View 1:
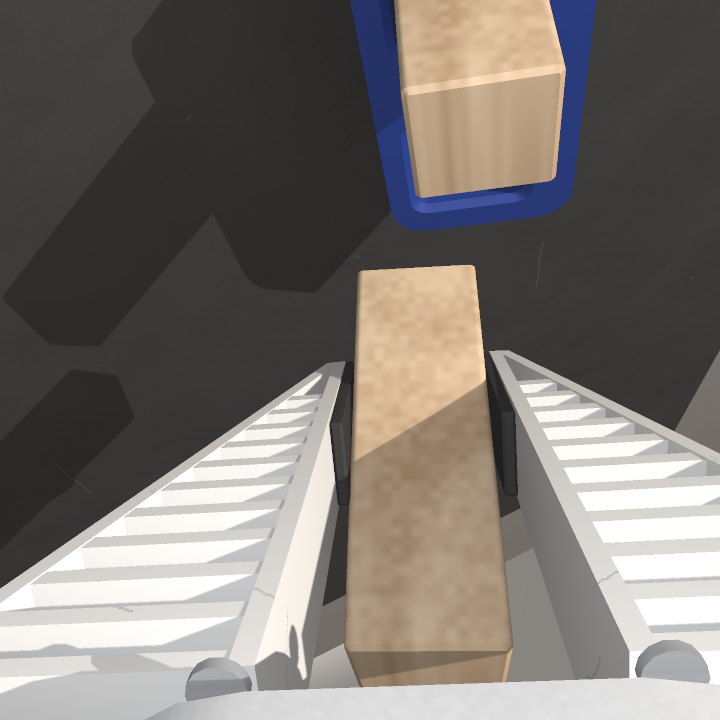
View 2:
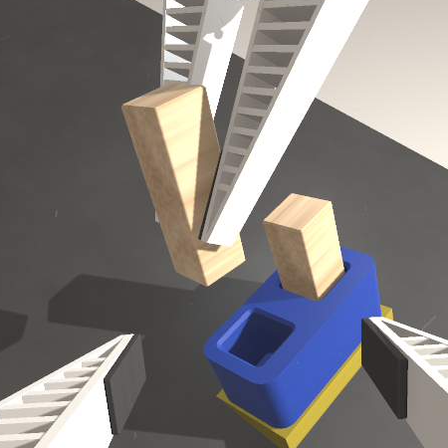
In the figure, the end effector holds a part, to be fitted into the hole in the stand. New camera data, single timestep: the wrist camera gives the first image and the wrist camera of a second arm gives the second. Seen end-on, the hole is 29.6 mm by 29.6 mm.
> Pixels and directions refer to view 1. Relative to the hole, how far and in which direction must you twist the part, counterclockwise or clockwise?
Twist it 4° counterclockwise.
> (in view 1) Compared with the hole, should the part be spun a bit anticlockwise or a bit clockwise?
anticlockwise
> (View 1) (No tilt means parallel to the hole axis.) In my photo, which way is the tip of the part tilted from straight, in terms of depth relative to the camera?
Away from the camera
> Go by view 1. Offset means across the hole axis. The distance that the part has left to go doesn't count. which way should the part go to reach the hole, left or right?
right
